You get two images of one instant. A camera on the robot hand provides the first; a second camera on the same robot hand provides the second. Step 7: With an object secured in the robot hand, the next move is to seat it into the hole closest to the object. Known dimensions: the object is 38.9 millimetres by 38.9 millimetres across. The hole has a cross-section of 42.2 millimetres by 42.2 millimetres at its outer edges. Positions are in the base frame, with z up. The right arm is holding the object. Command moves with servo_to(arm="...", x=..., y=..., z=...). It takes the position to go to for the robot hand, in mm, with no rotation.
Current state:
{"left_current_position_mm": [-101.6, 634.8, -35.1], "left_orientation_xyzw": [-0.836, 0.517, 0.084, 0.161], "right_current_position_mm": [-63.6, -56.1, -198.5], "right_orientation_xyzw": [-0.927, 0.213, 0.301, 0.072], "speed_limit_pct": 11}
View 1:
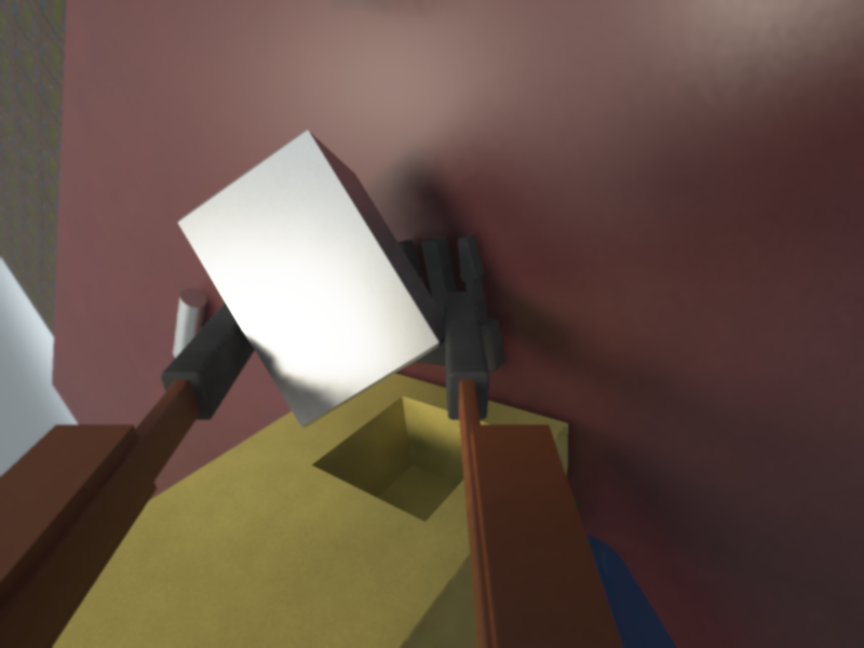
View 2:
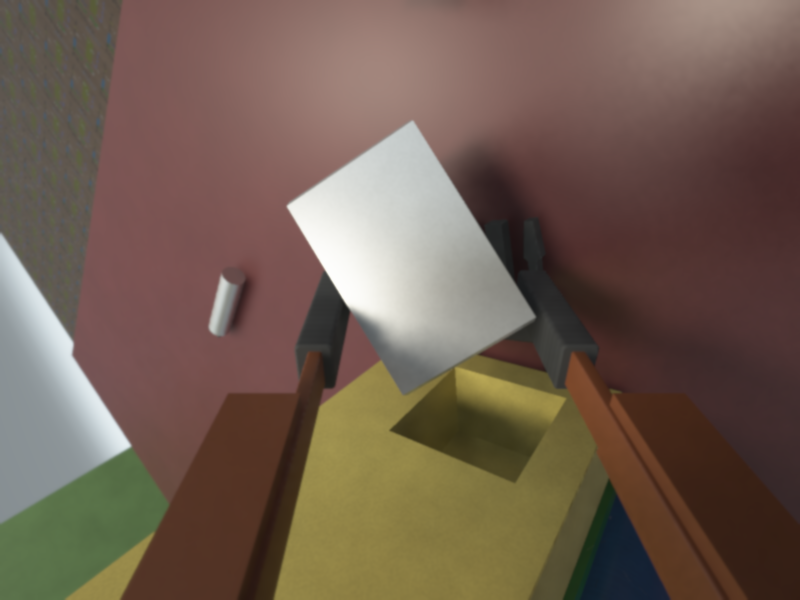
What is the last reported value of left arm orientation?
[-0.836, 0.517, 0.084, 0.161]

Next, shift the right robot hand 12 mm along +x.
servo_to(arm="right", x=-51.6, y=-56.1, z=-198.5)
